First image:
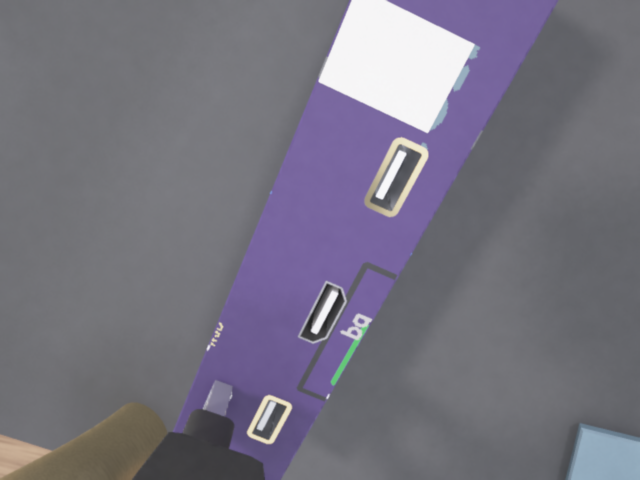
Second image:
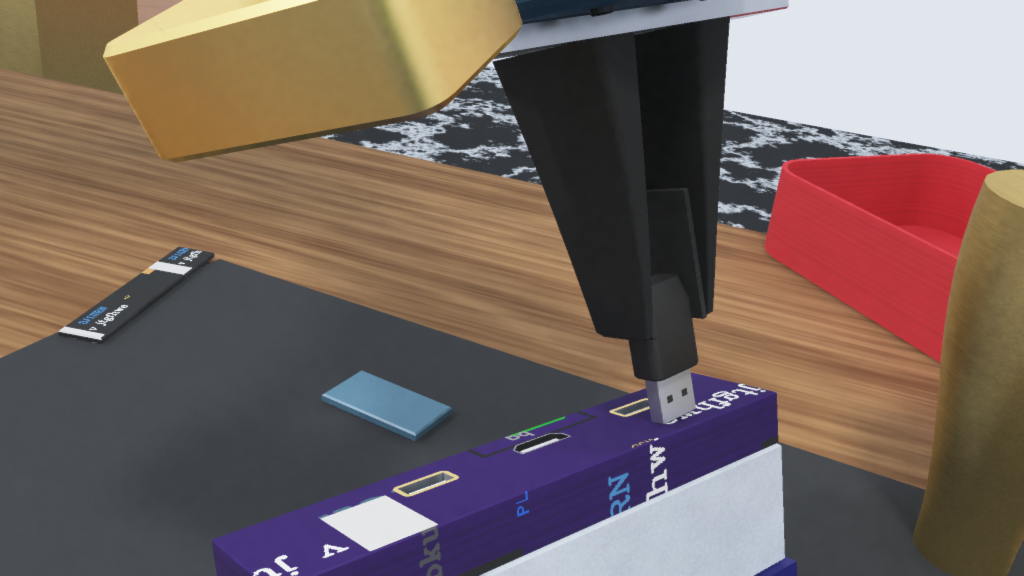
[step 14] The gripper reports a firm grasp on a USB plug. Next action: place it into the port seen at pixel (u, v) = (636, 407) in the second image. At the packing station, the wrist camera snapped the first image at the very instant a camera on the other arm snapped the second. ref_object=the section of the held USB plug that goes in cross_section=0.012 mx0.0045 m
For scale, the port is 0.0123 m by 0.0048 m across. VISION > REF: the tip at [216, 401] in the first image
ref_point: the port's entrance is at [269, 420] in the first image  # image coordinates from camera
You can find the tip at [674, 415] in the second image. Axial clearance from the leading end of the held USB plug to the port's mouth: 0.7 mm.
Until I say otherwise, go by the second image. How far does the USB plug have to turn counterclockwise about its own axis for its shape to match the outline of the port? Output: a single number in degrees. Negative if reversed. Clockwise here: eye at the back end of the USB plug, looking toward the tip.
0
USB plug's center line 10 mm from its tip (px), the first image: [206, 432]
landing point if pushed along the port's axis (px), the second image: [674, 418]

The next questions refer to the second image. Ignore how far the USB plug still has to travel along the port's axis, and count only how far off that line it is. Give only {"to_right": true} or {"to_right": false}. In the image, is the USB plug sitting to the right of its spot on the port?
{"to_right": true}

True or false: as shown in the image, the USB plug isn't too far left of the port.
True

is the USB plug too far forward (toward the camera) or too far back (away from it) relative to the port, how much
too far forward, 9.5 mm
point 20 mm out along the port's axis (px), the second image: [631, 334]
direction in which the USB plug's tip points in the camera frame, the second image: [0.18, 0.96, 0.20]
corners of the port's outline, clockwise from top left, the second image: [612, 411], [646, 399], [659, 403], [625, 415]

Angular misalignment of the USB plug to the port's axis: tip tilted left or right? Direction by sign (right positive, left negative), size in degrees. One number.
+5

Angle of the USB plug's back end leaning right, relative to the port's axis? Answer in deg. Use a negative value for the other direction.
-5
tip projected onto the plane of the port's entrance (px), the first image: [217, 399]
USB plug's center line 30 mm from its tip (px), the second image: [656, 301]

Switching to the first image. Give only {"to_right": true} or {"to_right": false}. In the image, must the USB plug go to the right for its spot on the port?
{"to_right": true}

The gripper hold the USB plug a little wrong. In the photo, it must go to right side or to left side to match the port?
Right side
